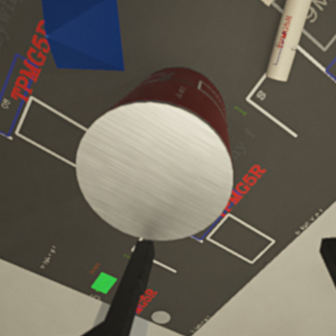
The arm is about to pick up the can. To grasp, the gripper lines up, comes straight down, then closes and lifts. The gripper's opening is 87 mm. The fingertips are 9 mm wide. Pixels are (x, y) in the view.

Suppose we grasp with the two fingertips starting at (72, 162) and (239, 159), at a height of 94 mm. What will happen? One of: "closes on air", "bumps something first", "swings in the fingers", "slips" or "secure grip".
secure grip
